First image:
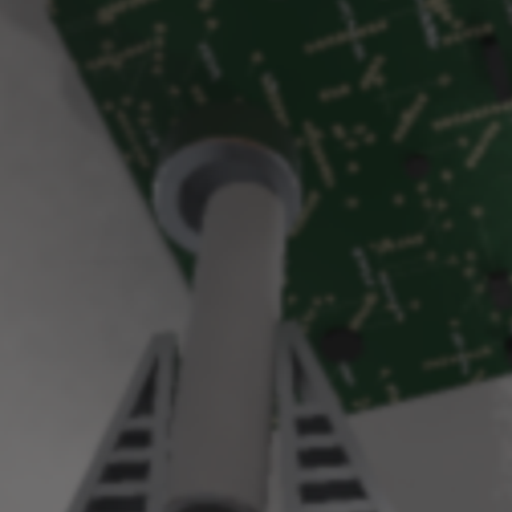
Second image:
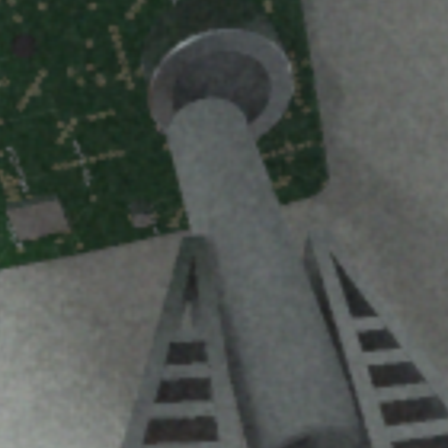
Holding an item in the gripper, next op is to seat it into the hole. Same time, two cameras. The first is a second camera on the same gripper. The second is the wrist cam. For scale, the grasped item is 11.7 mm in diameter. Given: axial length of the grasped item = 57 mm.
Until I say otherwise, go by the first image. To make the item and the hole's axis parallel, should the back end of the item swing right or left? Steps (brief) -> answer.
Tip at [245, 215]
50 mm back along its center line: [215, 480]
If it were straight, that would be at [233, 479]
The difference has a component of 17.4 px left
At about 9.08 px/mm, that's 17.4 / 9.08 = 1.9 mm
Its back end leans asin(1.9 / 50) = 2° that way, so its tip points right
Answer: right
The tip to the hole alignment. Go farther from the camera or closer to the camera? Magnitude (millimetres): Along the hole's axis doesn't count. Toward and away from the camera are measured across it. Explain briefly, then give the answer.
The first image: tip at [245, 215], hole at [226, 202]
The second image: tip at [207, 131], hole at [222, 94]
Let g be the gap along the axis, d the offset away from the first image's camera, and s the offset to the right in the first image
s ≈ 2.8 mm
In the first image it looks 1.8 mm out along the axis: 0.57 g + 0.82 d - 0.01 s = 1.8
In the second image it looks 4.6 mm out along the axis: 0.58 g - 0.73 d - 0.37 s = 4.6
Solving: g = 6.7 mm, d = -2.4 mm
Answer: 2.4 mm farther
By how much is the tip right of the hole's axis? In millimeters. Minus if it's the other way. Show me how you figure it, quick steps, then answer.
Tip at [245, 215], hole at [226, 202]
Gap along the axis ≈ 6.6 mm
Pushed straight in, it lands at [246, 190]
Its miss has a component of 18.8 px right
Scale that way ≈ 6.67 px/mm
Offset = 18.8 / 6.67 = 2.8 mm
Answer: 2.8
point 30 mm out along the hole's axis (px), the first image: [217, 334]
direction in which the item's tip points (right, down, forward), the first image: [0.08, -0.65, 0.76]
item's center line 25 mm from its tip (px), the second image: [245, 247]
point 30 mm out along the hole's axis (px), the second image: [261, 226]
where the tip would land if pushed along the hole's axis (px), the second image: [200, 105]
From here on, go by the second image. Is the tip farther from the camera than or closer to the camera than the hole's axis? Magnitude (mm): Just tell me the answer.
1.0 mm farther
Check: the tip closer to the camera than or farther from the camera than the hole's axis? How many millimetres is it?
1.0 mm farther
